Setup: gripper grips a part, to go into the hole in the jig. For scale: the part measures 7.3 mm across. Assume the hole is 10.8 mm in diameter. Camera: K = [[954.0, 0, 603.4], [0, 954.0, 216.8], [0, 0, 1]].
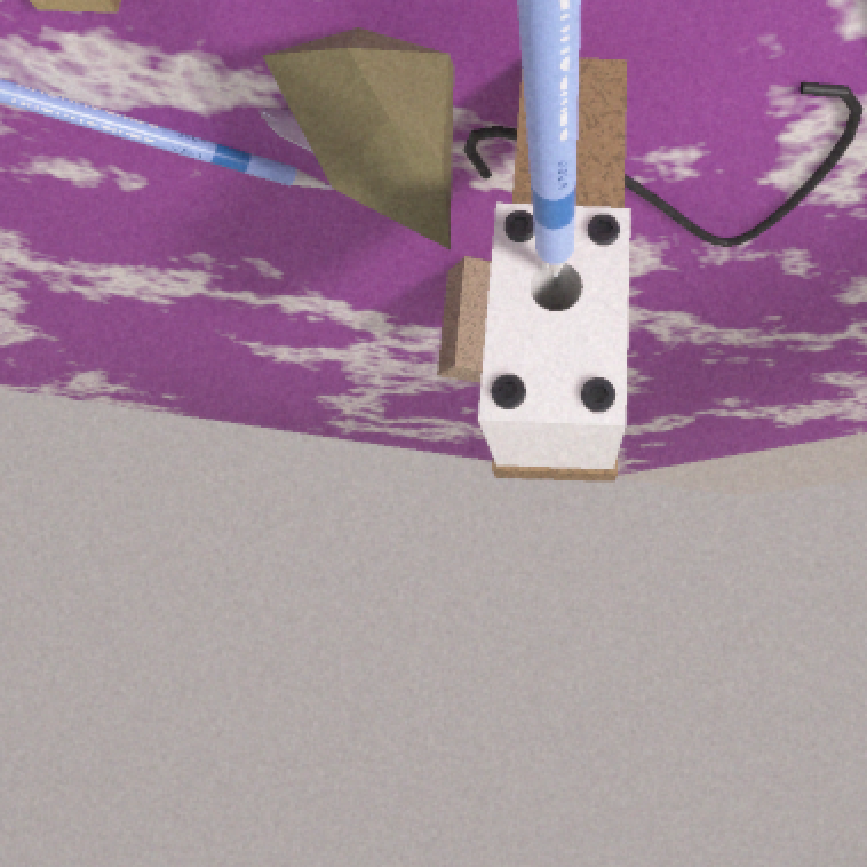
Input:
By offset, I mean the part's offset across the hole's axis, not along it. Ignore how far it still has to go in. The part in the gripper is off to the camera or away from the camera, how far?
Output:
Away from the camera, 2.0 mm.
